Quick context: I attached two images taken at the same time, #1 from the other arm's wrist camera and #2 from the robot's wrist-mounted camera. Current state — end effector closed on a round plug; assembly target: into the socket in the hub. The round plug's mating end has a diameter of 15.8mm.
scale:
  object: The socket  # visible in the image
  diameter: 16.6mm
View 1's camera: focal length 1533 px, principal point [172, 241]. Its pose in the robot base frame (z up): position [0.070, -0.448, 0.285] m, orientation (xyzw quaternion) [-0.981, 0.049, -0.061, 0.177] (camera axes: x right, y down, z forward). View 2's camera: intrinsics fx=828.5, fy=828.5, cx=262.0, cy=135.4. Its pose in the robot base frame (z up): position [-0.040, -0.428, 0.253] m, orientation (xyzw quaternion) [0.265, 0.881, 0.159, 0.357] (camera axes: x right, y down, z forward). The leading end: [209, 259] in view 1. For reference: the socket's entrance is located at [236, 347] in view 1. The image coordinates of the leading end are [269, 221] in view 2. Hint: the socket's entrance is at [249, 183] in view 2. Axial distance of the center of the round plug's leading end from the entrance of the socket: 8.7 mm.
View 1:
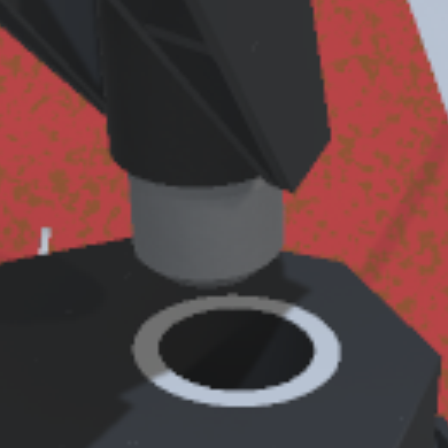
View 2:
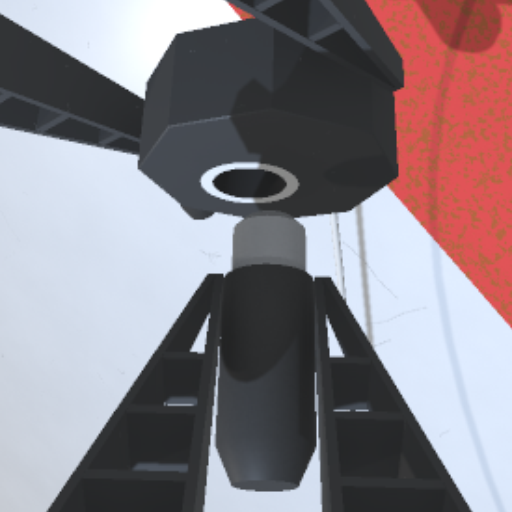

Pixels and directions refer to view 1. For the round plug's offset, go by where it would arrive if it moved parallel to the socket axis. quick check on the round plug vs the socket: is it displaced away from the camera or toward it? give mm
away from the camera, 3.7 mm
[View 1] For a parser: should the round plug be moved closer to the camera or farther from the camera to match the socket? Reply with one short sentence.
It should be moved closer to the camera.
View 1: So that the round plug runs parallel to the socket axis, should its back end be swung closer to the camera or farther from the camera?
Farther
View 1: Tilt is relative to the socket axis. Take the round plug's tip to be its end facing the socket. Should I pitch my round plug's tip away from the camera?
No.
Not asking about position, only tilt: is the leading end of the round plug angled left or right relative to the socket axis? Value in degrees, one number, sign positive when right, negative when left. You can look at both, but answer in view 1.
3
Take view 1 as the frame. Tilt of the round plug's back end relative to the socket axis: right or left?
Left
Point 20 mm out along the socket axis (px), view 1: [240, 178]
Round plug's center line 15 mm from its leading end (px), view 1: [203, 132]
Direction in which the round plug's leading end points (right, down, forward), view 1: [0.05, 0.86, 0.52]
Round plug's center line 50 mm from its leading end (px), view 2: [265, 462]
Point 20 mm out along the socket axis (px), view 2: [246, 269]
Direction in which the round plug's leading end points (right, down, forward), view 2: [0.02, -0.85, 0.53]
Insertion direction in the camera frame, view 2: [0.03, -0.89, 0.46]
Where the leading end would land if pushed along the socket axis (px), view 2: [270, 185]
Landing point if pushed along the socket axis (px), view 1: [208, 329]
